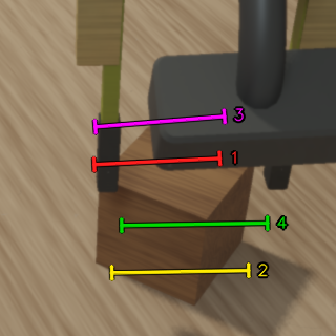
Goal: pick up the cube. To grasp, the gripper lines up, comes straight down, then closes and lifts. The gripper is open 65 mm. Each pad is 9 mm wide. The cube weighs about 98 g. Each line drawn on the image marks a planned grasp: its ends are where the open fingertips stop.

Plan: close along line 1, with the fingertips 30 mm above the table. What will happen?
It slips out as the fingers close.
